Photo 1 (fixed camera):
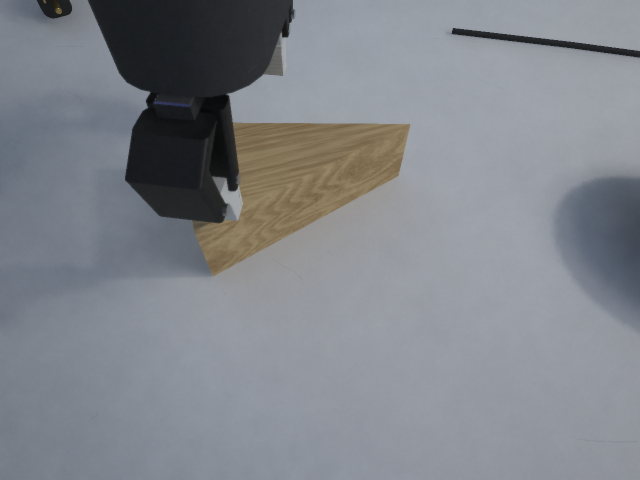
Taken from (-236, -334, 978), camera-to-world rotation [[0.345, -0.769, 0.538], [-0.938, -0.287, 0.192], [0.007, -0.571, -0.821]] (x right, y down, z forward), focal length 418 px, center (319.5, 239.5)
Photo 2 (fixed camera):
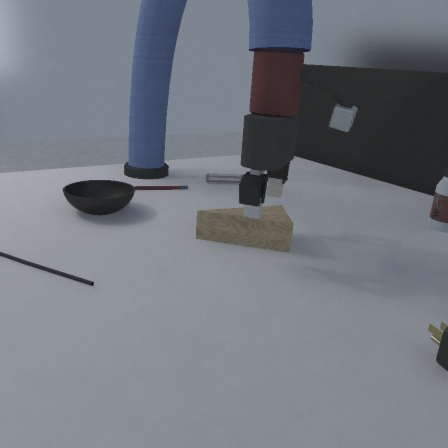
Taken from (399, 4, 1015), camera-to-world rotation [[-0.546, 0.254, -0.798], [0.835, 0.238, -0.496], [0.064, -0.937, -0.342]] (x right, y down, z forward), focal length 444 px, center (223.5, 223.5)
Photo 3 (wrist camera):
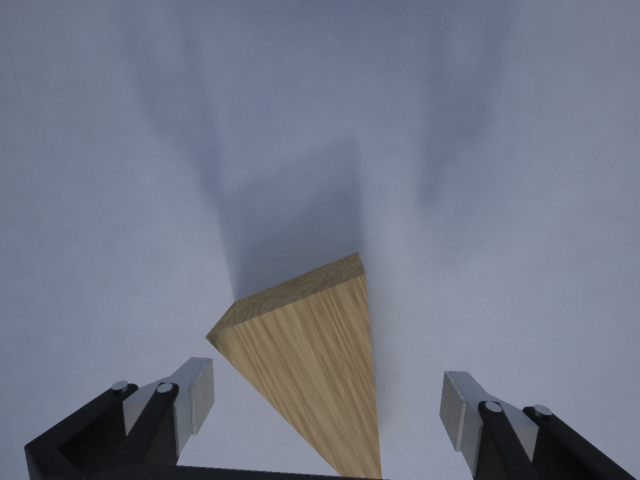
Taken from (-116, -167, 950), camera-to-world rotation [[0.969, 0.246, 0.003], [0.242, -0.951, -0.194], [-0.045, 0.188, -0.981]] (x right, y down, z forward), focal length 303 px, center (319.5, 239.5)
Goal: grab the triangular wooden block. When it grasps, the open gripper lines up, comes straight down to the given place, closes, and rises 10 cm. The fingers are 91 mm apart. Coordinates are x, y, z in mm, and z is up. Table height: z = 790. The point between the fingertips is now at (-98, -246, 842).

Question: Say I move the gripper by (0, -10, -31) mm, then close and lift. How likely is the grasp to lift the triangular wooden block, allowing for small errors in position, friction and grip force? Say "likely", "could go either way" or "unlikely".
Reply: likely

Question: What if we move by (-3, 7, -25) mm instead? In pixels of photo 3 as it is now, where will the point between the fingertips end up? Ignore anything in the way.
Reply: (325, 337)
